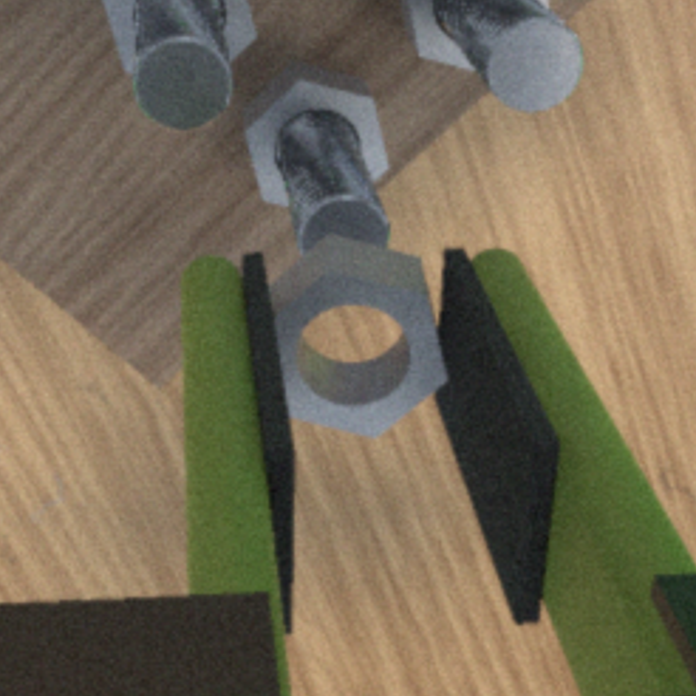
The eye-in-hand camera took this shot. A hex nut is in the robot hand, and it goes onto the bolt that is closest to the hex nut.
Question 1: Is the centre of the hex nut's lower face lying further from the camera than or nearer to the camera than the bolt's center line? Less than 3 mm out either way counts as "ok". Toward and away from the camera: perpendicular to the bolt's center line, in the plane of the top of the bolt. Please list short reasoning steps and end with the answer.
Leading end at [351, 314], bolt at [344, 239]
Gap along the axis ≈ 8.9 mm
Pushed straight on, it lands at [340, 276]
Its miss has a component of 34.3 px further from the camera
Scale that way ≈ 8.63 px/mm
Offset = 34.3 / 8.63 = 4.0 mm
So: Further

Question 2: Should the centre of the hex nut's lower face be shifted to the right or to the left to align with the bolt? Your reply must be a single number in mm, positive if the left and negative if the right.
-1.4

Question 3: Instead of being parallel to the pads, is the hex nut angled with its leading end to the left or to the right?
Right
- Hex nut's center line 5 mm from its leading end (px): [352, 338]
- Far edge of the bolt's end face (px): [356, 279]
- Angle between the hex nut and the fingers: 7 degrees
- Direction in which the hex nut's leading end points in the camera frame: [0.04, -0.43, 0.90]
